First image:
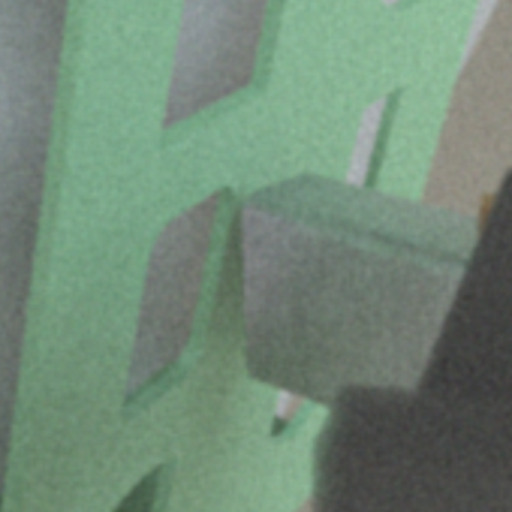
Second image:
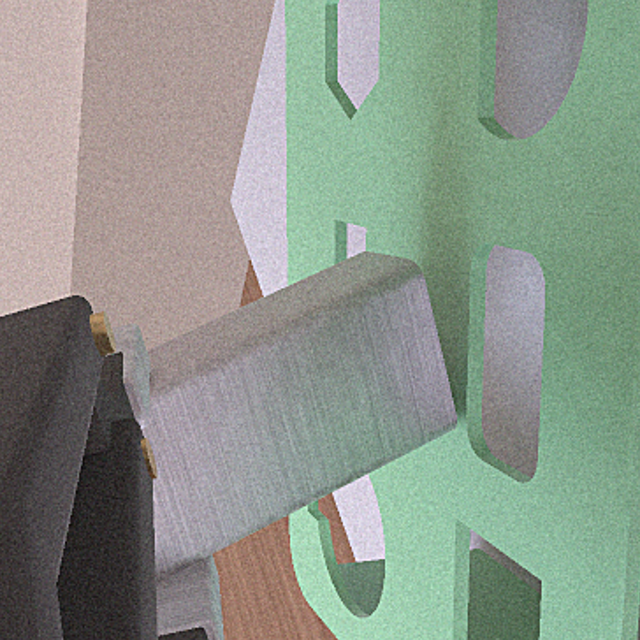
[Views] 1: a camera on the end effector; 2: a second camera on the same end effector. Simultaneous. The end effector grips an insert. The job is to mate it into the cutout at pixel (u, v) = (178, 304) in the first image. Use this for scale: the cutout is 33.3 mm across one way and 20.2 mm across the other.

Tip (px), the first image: (283, 276)
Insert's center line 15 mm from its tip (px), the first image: (363, 302)
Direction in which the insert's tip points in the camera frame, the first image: [-0.84, -0.23, 0.49]
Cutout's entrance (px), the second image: (502, 361)
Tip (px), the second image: (407, 340)
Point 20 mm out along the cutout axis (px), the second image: (371, 373)
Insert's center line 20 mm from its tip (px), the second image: (302, 391)
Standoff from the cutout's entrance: 6.7 mm
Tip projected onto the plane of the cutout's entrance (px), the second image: (447, 336)
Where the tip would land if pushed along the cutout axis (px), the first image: (244, 257)
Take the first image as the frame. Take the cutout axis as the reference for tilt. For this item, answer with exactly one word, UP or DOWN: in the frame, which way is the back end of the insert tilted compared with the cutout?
UP
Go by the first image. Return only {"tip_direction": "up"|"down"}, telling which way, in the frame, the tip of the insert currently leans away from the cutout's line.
{"tip_direction": "down"}
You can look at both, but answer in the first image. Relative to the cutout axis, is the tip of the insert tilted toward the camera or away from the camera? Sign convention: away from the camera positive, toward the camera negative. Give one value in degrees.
+19
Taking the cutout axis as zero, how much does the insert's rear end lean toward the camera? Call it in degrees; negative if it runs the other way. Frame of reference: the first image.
+19
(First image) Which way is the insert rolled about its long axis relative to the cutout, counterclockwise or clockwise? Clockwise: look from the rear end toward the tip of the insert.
Clockwise
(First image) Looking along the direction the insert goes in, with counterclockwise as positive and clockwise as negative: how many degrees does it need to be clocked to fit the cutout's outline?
2°
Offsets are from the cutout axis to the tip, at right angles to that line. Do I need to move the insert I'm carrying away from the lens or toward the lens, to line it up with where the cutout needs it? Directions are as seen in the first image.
I need to move it toward the lens.
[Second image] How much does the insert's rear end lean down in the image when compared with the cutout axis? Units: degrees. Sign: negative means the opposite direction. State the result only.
+19
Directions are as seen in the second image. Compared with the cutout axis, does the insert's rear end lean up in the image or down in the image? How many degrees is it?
19° down
